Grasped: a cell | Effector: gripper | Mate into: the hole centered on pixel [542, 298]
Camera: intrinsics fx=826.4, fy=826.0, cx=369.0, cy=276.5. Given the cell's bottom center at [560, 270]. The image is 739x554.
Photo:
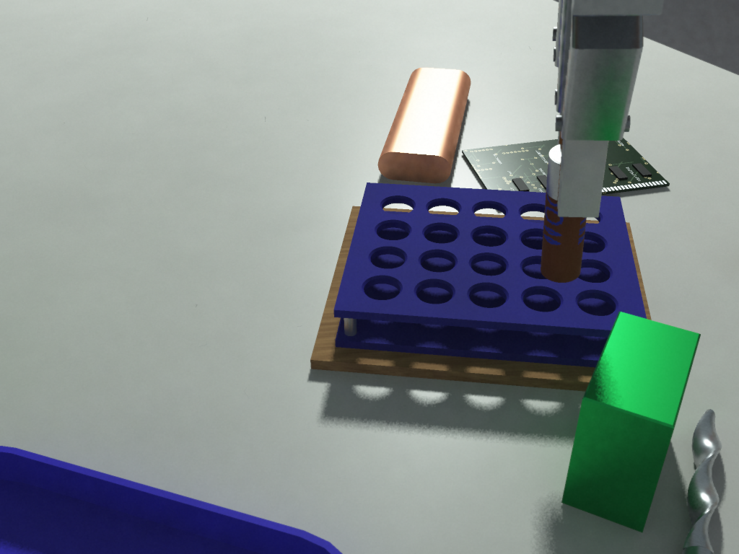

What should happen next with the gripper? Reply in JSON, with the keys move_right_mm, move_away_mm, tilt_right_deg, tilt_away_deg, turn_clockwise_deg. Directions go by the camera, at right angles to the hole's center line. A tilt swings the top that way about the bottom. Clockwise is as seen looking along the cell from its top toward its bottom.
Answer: {"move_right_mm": -5.2, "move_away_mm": 13.2, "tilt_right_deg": 3, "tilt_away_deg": 5, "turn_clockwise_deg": 0}
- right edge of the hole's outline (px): [561, 301]
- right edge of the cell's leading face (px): [580, 272]
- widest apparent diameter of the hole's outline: 38 px
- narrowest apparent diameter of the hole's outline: 23 px
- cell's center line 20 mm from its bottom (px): [564, 227]
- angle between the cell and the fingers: 0.0 degrees
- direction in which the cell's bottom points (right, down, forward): [0.08, 0.76, 0.65]
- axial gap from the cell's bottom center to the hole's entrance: 24.0 mm
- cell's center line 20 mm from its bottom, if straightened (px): [567, 224]
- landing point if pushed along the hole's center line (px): [552, 321]
